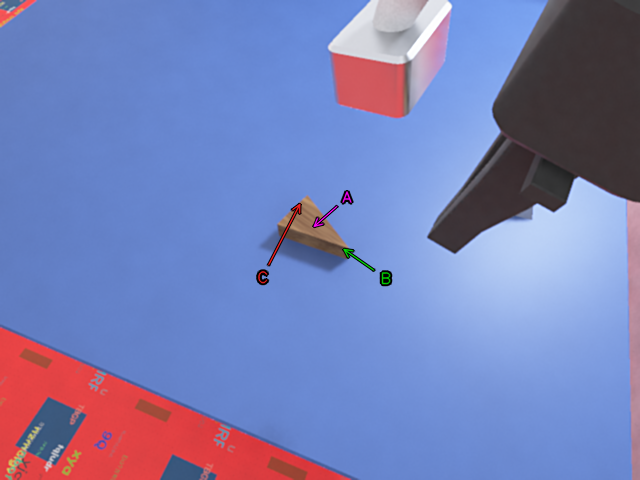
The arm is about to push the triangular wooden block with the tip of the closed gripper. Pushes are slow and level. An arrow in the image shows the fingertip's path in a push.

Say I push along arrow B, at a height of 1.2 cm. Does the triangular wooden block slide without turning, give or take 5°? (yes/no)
yes
